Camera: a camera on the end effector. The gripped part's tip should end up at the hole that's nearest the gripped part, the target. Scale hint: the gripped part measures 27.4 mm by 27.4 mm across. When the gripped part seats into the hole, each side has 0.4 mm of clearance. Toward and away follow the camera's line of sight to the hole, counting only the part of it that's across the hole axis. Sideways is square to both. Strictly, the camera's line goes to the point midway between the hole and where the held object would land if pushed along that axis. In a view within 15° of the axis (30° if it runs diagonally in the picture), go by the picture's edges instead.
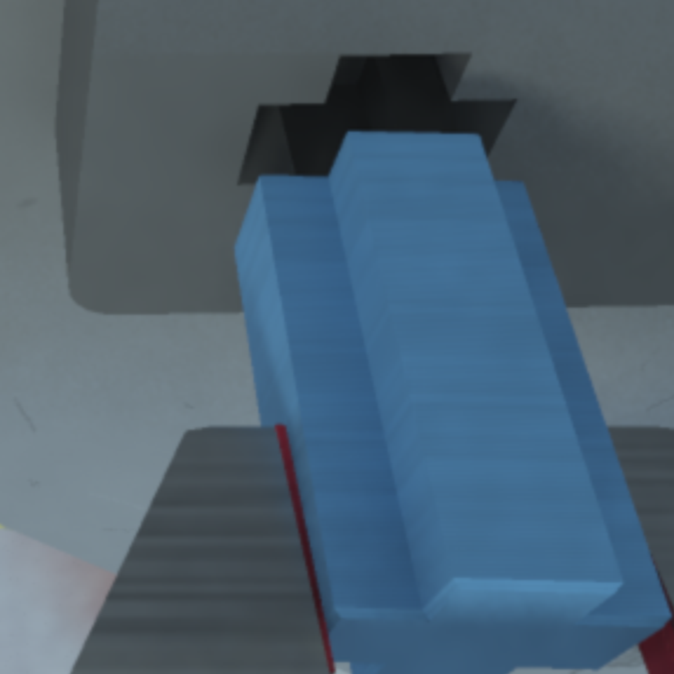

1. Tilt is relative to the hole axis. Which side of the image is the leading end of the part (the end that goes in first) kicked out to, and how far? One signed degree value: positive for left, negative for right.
-2°
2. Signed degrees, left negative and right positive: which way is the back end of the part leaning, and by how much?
-2°
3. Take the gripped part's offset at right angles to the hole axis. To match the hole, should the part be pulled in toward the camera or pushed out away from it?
Pushed out
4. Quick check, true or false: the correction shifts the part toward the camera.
False
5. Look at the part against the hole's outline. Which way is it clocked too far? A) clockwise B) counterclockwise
A
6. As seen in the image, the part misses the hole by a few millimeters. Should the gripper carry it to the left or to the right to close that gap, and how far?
To the right, 2.0 mm
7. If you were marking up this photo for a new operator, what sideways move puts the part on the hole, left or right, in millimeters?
Right, 2.0 mm
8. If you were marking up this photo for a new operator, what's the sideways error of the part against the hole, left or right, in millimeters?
Left, 2.0 mm
